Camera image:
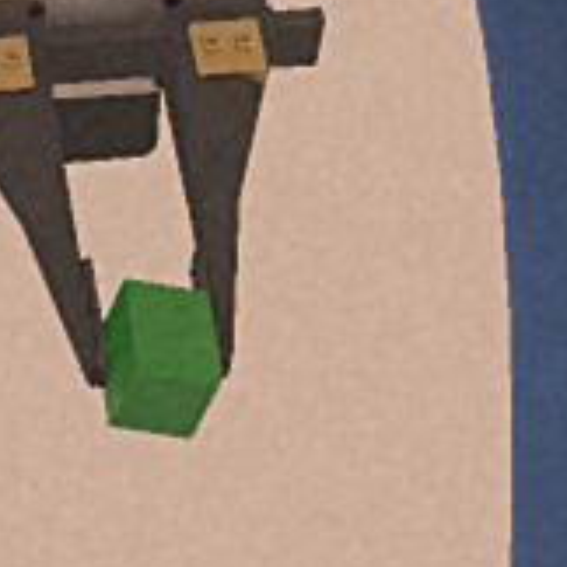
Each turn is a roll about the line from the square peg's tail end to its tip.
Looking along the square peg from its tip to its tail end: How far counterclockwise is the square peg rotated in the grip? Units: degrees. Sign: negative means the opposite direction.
-16
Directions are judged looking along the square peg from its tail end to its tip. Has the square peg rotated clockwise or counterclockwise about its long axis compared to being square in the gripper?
Counterclockwise
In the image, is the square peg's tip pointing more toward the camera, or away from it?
Toward
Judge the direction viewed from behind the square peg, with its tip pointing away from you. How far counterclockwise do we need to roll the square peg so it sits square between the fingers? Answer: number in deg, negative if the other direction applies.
-16
